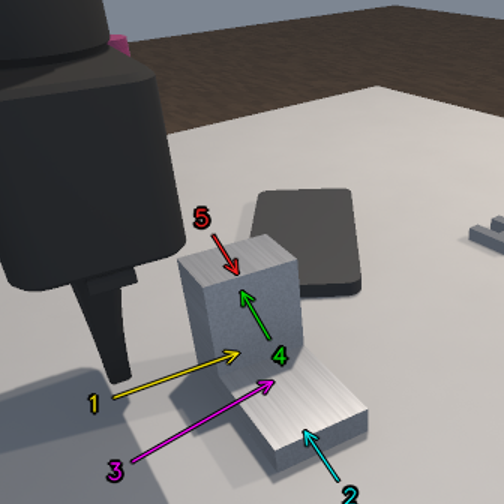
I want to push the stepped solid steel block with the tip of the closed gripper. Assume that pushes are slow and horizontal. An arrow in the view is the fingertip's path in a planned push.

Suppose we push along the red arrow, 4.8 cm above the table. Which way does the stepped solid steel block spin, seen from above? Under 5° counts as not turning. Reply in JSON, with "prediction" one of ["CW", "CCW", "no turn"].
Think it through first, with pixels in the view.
The push goes from [213, 235] to [236, 273].
In the view, it goes mostly down.
The center of mass is at [257, 338]. Projected to the push's height, it's at [251, 294].
The push's line passes through the center of mass.
Pushing down, through the center of mass, slides it with almost no turn.
Answer: {"prediction": "no turn"}
